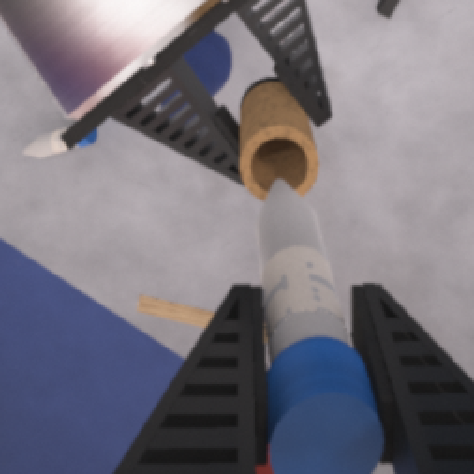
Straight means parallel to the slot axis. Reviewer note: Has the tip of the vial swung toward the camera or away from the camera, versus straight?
The tip has swung 3.3° toward the camera.

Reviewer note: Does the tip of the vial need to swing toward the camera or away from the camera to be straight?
The tip needs to swing 3.3° away from the camera.

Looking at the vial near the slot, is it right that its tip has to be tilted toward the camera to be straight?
No

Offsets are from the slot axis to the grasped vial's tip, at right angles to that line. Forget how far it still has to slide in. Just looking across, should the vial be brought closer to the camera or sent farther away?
closer

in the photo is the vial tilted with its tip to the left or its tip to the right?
left

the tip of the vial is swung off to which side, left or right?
left

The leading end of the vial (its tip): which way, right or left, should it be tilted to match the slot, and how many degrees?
Right, 2.9°
